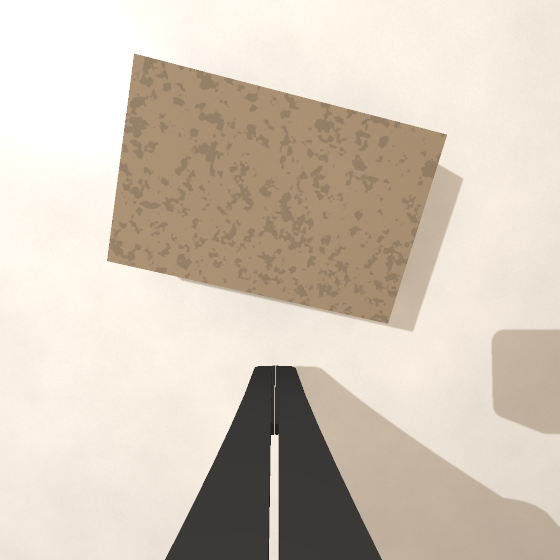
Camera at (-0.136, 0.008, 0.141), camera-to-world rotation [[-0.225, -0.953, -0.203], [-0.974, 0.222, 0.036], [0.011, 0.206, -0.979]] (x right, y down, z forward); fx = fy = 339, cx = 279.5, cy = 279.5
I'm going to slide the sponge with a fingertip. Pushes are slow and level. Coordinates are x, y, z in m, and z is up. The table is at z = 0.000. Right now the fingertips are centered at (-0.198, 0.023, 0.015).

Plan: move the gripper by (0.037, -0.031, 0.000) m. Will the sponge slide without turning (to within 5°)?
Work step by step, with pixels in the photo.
The push goes from (275, 370) to (333, 263).
In the photo, it goes mostly up.
The center of mass is at (272, 200).
The push's line passes right of the center of mass.
Pushing up, right of the center of mass, turns it counterclockwise.
Answer: No.
